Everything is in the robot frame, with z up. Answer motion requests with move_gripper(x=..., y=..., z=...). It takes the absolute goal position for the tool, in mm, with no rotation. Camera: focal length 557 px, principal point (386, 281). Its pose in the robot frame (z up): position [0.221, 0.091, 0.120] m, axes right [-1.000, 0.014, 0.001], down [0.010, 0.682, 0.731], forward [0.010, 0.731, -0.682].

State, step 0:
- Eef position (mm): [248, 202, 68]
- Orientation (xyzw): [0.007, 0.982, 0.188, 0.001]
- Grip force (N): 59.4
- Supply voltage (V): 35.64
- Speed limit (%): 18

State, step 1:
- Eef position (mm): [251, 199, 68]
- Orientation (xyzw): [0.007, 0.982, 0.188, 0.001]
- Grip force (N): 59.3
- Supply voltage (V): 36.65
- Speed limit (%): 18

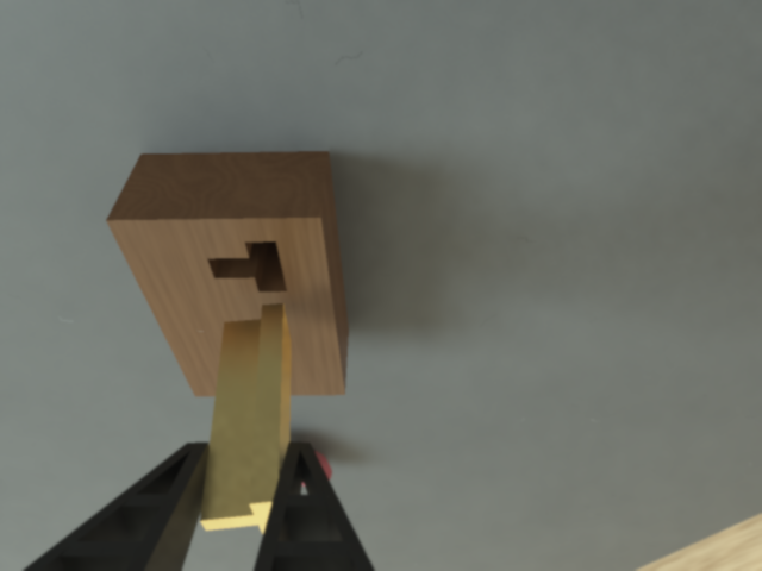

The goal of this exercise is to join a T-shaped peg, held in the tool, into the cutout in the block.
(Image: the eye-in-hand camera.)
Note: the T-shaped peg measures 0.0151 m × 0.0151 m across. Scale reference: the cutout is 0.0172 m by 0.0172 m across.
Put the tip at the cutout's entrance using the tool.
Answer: move_gripper(x=252, y=186, z=61)

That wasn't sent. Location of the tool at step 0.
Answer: [248, 202, 68]

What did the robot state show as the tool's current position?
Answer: [251, 199, 68]
